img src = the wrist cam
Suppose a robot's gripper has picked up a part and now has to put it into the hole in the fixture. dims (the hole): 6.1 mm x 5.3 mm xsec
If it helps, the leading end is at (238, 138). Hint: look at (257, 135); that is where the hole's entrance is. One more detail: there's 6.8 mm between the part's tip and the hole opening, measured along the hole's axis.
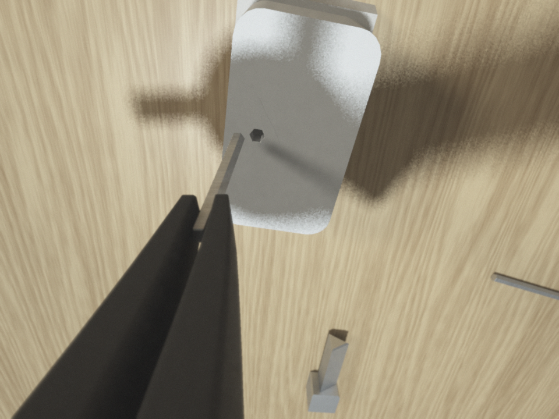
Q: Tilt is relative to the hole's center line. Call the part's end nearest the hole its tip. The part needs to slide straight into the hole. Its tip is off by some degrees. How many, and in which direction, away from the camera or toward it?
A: 2.6 degrees, toward the camera.

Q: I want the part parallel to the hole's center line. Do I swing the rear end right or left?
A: Right

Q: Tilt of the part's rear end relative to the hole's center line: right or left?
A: Left

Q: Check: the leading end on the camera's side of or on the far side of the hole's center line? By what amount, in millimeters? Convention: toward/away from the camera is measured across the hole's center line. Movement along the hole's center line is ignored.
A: 0 mm

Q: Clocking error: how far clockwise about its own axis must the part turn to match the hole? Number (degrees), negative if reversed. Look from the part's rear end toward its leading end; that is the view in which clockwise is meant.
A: 11.3

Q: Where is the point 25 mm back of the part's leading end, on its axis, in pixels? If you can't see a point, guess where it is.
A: (225, 171)

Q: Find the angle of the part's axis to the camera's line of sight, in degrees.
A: 26.8

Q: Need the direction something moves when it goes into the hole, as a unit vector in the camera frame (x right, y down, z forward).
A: [0.00, -0.57, 0.82]

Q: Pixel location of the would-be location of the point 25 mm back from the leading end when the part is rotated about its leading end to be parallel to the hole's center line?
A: (229, 169)

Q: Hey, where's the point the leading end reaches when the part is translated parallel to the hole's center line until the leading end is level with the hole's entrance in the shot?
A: (239, 131)
